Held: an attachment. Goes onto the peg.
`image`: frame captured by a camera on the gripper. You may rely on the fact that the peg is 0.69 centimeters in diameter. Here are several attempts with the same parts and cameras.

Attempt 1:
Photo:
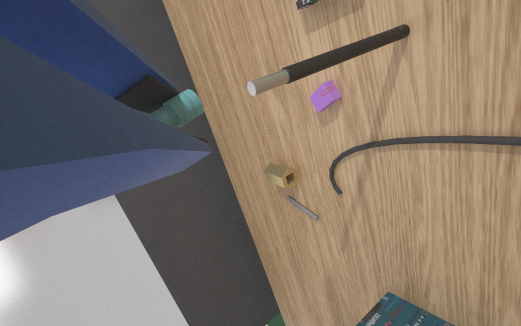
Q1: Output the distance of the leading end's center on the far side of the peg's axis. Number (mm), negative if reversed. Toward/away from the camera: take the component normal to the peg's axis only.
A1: +0.9
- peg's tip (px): (251, 88)
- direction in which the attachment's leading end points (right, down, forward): [0.68, -0.58, 0.45]

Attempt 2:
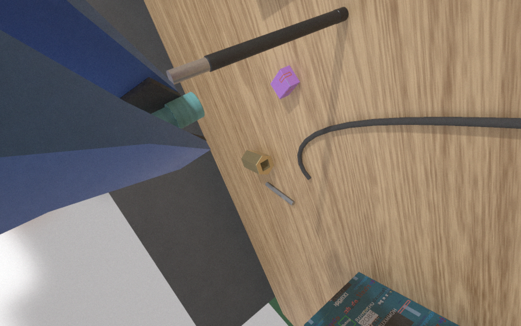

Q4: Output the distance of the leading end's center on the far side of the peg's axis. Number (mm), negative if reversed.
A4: -24.9
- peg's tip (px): (170, 77)
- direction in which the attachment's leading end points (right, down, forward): [0.78, -0.51, 0.35]

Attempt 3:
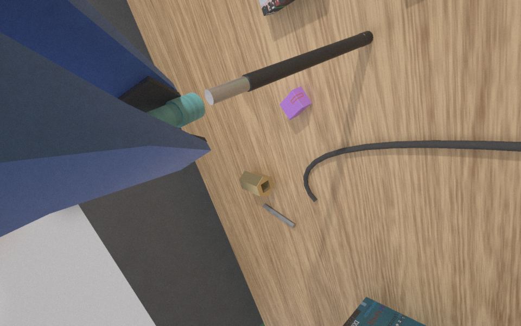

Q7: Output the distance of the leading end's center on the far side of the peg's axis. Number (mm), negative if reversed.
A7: +2.4
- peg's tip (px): (209, 97)
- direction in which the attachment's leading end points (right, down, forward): [0.58, -0.47, 0.67]

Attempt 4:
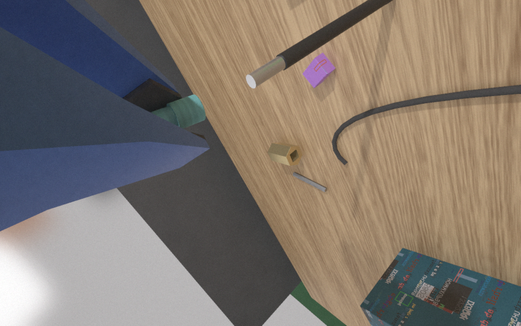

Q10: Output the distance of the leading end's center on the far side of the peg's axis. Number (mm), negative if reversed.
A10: -2.5
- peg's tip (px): (250, 81)
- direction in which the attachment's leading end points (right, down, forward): [0.80, -0.43, 0.42]

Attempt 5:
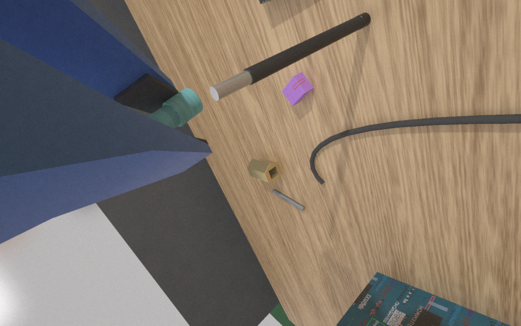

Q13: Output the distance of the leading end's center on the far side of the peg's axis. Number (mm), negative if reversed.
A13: -4.4
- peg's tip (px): (214, 93)
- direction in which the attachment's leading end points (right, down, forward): [0.62, -0.63, 0.47]

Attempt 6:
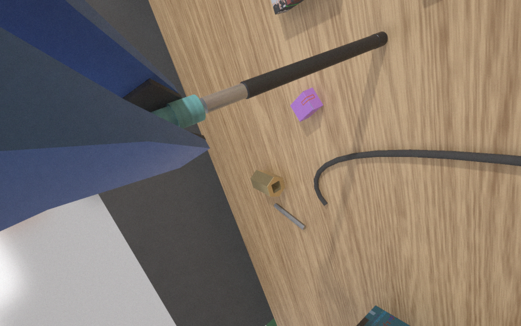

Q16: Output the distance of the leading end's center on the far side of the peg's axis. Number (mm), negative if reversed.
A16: 0.0
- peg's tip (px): (203, 105)
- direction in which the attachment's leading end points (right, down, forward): [0.80, -0.43, 0.42]

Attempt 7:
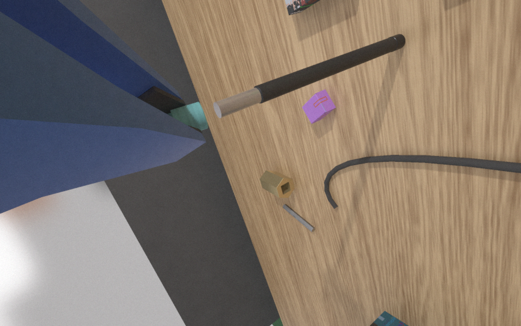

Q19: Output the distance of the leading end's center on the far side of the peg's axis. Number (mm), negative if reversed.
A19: +0.1
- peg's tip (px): (217, 110)
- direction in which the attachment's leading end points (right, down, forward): [0.90, -0.35, 0.25]

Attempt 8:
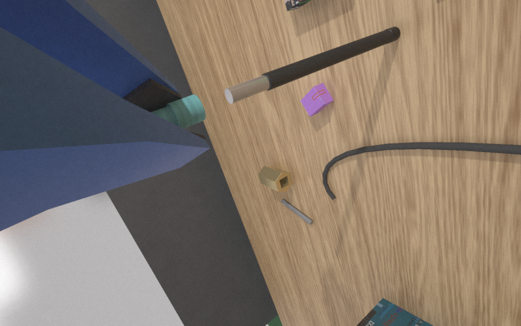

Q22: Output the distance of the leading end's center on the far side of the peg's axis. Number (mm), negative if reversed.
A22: 0.0
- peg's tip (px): (228, 96)
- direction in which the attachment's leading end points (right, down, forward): [0.80, -0.43, 0.42]
